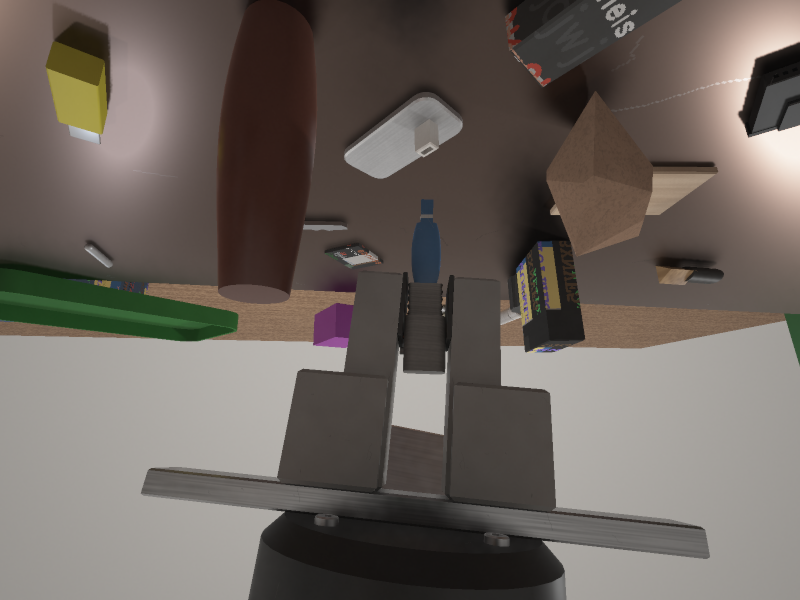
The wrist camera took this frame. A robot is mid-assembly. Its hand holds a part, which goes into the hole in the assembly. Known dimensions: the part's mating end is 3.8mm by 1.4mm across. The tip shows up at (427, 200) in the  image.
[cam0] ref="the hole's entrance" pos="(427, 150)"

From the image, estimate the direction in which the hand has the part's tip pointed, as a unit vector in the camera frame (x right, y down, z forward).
[0.04, -0.95, 0.30]
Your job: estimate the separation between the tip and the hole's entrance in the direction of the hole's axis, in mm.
18.9
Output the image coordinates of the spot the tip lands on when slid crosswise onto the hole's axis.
(429, 201)
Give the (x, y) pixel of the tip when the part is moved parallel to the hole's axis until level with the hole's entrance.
(425, 149)
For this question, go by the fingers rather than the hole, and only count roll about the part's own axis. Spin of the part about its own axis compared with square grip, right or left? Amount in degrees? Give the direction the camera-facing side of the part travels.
Can't tell exactly from this view: somewhere between 26° left and 6° right. A closer look or another angle would help.
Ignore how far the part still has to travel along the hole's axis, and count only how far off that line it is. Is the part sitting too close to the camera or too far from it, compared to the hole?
Too close
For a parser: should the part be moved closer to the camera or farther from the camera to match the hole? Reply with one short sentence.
It should be moved farther from the camera.
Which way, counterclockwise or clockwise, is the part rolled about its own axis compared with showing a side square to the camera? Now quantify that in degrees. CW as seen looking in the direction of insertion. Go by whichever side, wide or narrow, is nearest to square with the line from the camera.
Hard to tell from this view: somewhere between 29° clockwise and 3° counterclockwise. I'd look again from closer, or from another side.
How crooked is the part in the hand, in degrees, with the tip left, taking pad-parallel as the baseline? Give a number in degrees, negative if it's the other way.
+3
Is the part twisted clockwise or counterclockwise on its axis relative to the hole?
clockwise
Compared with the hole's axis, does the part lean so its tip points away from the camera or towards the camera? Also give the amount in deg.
2° away
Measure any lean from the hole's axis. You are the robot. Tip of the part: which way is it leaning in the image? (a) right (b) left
a
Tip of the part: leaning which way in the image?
Right
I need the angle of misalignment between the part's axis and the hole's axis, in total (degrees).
3
